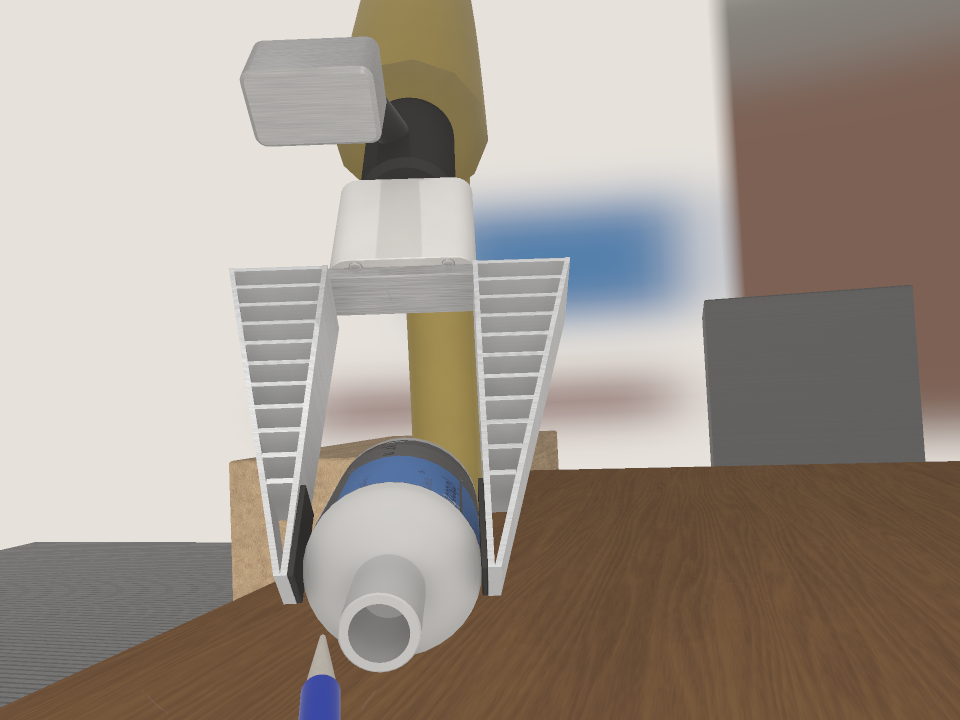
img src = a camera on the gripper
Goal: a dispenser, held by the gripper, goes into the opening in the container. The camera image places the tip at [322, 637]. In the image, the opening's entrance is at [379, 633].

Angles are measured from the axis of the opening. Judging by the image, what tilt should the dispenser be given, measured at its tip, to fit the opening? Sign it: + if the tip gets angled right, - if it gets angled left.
8°
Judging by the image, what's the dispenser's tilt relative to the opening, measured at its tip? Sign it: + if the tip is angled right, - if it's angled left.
-8°
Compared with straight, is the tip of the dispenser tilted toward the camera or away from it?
The tip is tilted 3° away from the camera.
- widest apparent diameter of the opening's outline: 62 px
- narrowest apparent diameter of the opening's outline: 58 px
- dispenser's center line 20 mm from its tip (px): [321, 682]
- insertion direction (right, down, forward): [-0.02, -0.12, 0.99]
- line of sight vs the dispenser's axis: 25 degrees
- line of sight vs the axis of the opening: 27 degrees
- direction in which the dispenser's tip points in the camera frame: [-0.18, -0.11, 0.98]
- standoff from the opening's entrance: 2.4 mm
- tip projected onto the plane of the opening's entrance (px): [324, 632]
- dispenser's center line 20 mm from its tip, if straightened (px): [305, 684]
